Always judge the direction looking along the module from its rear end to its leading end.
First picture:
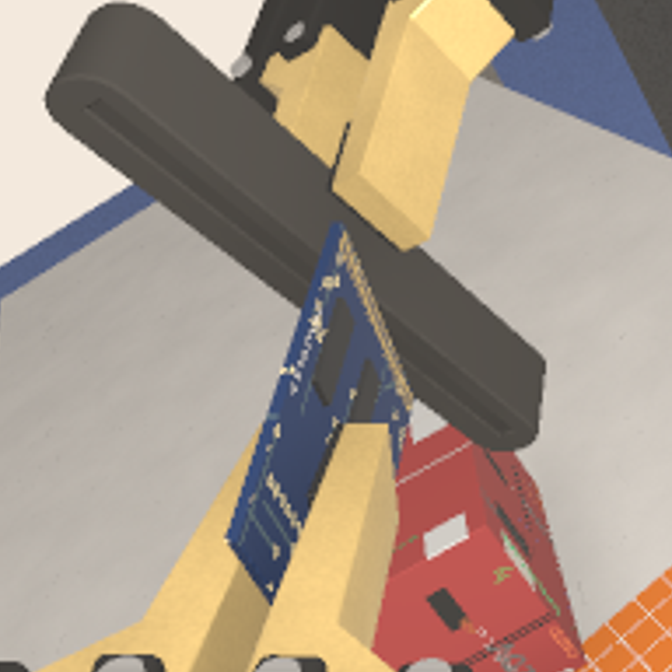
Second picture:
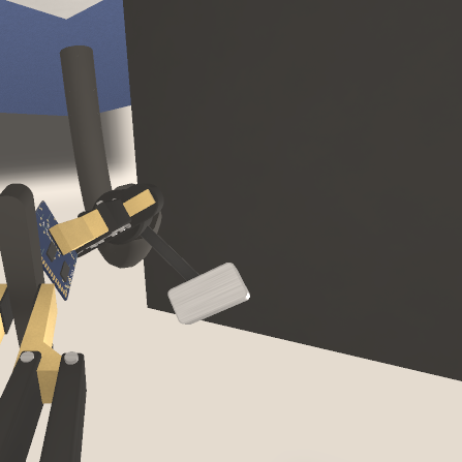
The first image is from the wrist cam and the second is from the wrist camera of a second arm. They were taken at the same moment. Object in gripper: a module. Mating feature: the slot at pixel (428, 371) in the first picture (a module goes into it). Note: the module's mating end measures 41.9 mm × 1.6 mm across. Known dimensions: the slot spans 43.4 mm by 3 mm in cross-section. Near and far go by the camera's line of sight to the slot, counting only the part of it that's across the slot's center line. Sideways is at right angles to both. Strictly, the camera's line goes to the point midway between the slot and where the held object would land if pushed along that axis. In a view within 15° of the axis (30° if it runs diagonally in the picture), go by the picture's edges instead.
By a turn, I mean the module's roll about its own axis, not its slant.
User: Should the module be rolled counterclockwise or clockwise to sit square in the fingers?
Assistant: Clockwise
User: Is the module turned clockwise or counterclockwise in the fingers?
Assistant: Counterclockwise
